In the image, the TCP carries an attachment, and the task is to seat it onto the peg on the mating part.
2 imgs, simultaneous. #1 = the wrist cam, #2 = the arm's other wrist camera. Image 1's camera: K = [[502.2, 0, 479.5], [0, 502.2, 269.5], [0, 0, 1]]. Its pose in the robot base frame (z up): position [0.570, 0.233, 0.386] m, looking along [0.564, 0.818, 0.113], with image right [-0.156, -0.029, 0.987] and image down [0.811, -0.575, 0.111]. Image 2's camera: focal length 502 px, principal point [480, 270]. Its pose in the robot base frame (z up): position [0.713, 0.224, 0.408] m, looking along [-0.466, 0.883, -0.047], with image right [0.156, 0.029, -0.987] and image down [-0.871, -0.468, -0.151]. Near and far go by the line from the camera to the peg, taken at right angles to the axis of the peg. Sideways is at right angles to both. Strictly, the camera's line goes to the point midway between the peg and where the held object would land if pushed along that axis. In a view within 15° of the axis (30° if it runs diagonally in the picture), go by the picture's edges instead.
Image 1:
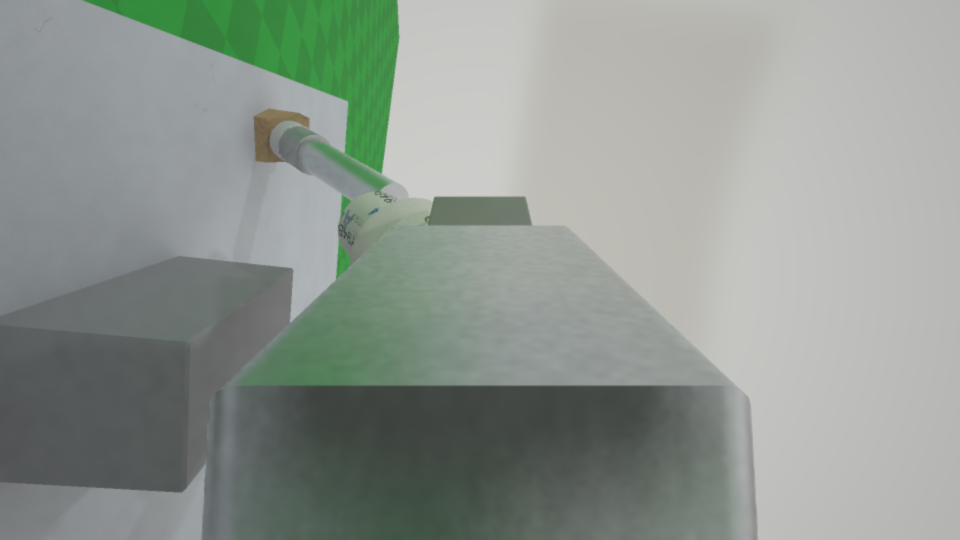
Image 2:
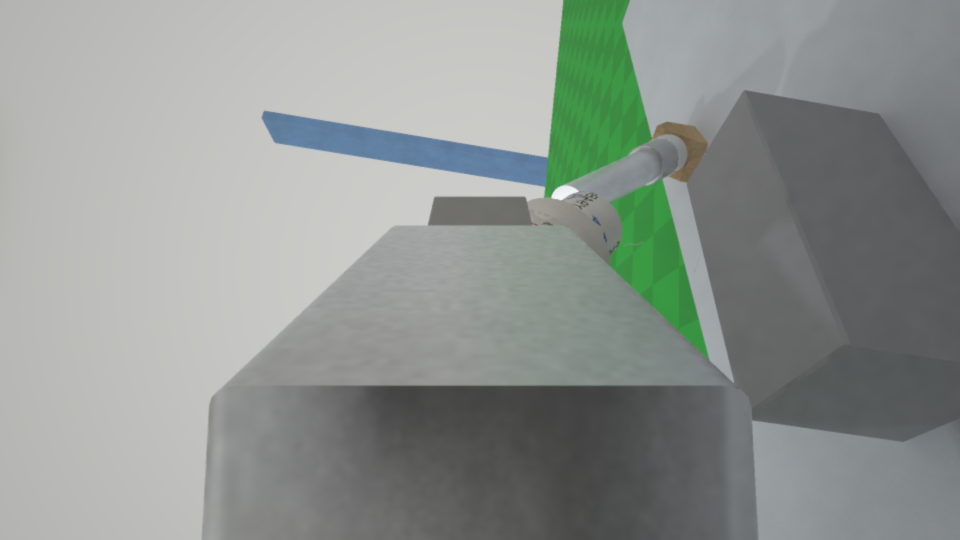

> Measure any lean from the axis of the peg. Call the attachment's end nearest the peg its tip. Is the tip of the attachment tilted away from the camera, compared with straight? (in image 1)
Yes

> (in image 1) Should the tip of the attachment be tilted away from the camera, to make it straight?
No

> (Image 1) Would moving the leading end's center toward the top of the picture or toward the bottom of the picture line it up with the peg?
up

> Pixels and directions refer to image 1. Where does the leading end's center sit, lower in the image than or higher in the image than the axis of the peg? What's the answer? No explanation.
lower

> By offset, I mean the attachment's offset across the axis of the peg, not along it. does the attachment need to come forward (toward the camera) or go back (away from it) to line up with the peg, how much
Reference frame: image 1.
back, 9.9 mm

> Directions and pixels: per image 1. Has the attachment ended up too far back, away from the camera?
No
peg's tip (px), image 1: [391, 203]
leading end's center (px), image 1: [372, 225]
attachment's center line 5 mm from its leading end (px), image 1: [379, 231]
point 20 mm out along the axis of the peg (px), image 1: [425, 223]
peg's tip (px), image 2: [567, 205]
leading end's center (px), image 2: [587, 225]
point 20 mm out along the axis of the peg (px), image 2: [534, 222]
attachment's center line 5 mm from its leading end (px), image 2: [580, 231]
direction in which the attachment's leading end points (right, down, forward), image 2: [0.58, -0.43, 0.69]
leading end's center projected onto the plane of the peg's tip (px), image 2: [603, 216]
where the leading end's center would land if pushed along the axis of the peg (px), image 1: [356, 214]
